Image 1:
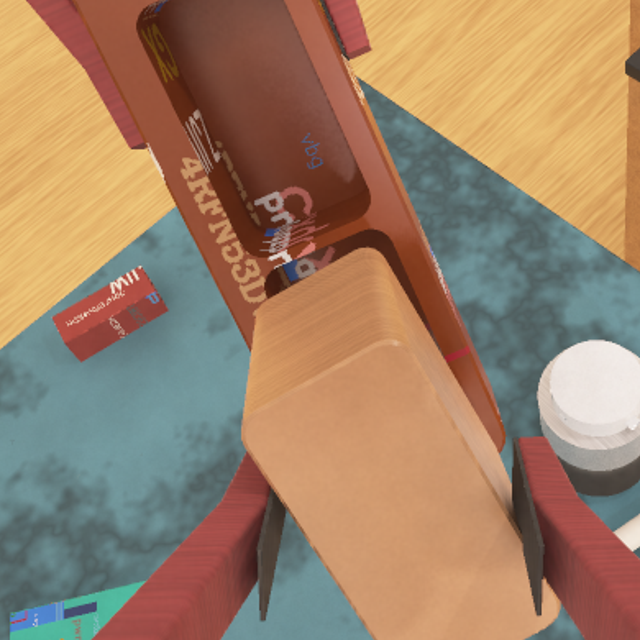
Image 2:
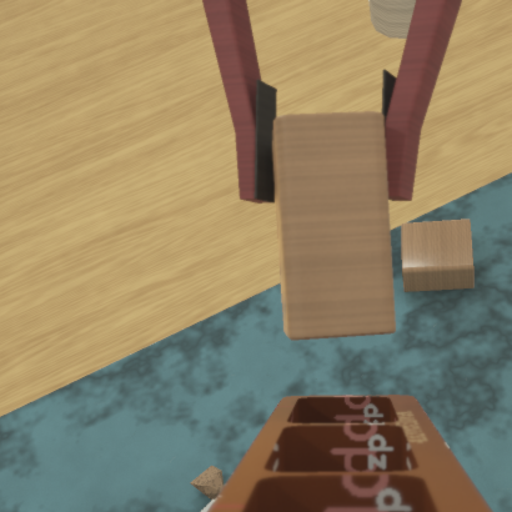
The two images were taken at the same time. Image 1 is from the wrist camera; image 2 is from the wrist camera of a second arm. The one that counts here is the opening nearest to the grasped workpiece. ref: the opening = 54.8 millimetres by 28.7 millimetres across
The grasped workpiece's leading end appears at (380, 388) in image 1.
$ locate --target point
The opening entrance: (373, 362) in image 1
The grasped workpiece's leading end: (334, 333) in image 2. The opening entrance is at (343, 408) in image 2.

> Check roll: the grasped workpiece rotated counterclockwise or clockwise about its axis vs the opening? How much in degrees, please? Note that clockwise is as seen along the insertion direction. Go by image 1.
Counterclockwise, 6°
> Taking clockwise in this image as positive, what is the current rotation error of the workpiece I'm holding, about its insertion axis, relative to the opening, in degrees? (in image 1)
-6°
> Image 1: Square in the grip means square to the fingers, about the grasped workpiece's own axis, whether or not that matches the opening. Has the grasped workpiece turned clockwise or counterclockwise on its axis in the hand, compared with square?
Counterclockwise
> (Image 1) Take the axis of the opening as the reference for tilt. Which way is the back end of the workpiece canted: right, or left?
It's canted right.
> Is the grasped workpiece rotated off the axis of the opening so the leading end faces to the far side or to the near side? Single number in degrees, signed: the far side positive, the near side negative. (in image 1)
1
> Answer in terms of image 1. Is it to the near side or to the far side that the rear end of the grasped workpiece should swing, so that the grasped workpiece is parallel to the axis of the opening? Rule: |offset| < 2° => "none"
none
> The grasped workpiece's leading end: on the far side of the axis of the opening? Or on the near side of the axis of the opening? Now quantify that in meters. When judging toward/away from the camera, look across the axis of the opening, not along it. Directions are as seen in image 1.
Near side, 0.003 m
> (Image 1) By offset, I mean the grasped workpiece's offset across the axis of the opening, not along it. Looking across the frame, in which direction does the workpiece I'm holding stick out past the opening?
To the right.
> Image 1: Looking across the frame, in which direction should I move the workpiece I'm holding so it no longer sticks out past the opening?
To the left.
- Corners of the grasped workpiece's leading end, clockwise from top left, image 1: (251, 311), (372, 242), (501, 461), (388, 524)
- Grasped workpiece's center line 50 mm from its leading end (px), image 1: (404, 511)
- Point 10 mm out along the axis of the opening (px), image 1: (373, 380)
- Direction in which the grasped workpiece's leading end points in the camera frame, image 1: [-0.12, -0.25, 0.96]
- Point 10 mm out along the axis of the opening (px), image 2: (343, 373)
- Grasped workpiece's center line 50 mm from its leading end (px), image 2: (323, 150)
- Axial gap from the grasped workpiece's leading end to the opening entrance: 0.021 m
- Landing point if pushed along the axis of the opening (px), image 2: (335, 409)
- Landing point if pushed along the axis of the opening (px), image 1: (378, 349)
